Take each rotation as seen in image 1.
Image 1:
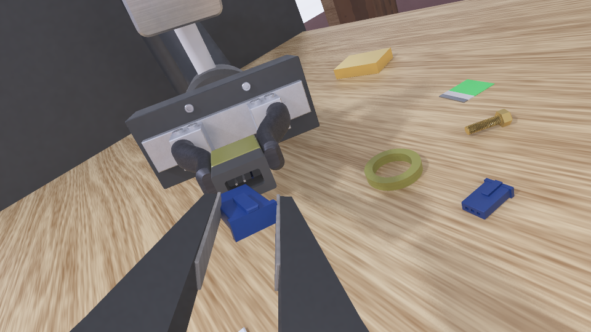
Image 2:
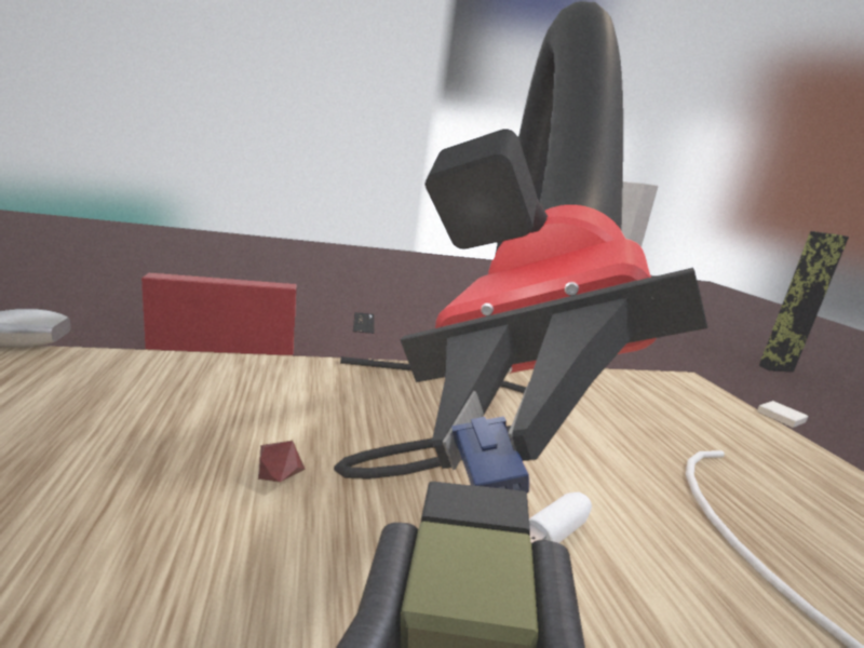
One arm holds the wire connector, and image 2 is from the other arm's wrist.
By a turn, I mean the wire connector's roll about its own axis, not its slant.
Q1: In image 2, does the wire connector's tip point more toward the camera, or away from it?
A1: toward

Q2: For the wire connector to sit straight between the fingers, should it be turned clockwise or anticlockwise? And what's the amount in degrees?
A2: clockwise, 17.7°

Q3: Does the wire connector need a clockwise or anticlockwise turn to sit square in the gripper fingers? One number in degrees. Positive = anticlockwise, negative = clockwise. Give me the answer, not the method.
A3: -17.7
